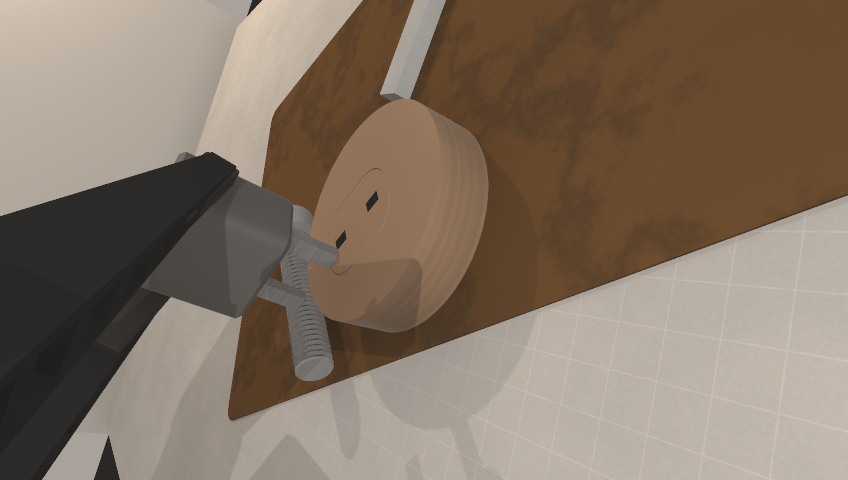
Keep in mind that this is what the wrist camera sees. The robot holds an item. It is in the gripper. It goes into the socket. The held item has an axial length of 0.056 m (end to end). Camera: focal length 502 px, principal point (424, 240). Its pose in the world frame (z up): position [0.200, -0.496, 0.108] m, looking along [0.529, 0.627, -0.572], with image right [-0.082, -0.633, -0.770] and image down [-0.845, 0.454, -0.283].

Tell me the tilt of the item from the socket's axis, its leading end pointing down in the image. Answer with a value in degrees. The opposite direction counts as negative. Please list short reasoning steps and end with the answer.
Leading end at (317, 281)
30 mm back along its center line: (234, 247)
If it were straight, that would be at (232, 258)
The difference has a component of 10.3 px up in the image
At about 3.2 px/mm, that's 10.3 / 3.2 = 3.2 mm
Its tail end leans asin(3.2 / 30) = 6° that way, so its leading end points down in the image
Answer: 6
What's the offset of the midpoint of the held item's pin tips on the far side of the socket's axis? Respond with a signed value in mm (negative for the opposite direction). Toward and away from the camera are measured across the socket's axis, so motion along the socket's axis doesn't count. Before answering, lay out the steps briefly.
Leading end at (317, 281), socket at (356, 221)
Gap along the axis ≈ 11.0 mm
Pushed straight in, it lands at (345, 288)
Its miss has a component of 10.2 px toward the camera
Scale that way ≈ 1.27 px/mm
Offset = 10.2 / 1.27 = 8.0 mm
Answer: -8.0
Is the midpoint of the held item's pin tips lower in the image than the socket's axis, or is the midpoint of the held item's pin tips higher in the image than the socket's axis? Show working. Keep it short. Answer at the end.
Leading end at (317, 281), socket at (356, 221)
Gap along the axis ≈ 11.0 mm
Pushed straight in, it lands at (345, 288)
Its miss has a component of 67.1 px down in the image
Scale that way ≈ 2.73 px/mm
Offset = 67.1 / 2.73 = 24.6 mm
Answer: Lower
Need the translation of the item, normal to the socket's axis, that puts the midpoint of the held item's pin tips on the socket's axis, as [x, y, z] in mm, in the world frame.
[24.7, -7.6, 0.0]
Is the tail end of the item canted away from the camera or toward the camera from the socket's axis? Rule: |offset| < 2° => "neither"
Away
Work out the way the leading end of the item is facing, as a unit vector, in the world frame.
[-0.15, -0.02, -0.99]
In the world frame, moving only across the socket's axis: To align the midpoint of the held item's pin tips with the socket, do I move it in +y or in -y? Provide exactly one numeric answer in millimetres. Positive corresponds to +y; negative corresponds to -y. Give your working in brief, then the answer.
Move down in the image ≈ -24.6 mm, along [-0.82, 0.58, 0.00]
Move away from the camera ≈ 8.0 mm, along [0.58, 0.82, 0.00]
y: -24.6 × 0.58 + 8.0 × 0.82 = -7.7 mm
Answer: -7.7
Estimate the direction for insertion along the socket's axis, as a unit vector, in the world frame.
[0.00, 0.00, -1.00]
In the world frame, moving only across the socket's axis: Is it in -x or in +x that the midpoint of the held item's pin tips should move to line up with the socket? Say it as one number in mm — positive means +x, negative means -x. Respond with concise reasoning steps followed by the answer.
Move down in the image ≈ -24.6 mm, along [-0.82, 0.58, 0.00]
Move away from the camera ≈ 8.0 mm, along [0.58, 0.82, 0.00]
x: -24.6 × -0.82 + 8.0 × 0.58 = 24.8 mm
Answer: 24.8
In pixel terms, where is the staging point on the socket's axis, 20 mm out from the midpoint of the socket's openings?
(308, 204)
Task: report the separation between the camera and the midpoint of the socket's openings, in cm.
19.0 cm
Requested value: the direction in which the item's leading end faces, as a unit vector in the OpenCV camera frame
[0.79, 0.39, 0.47]
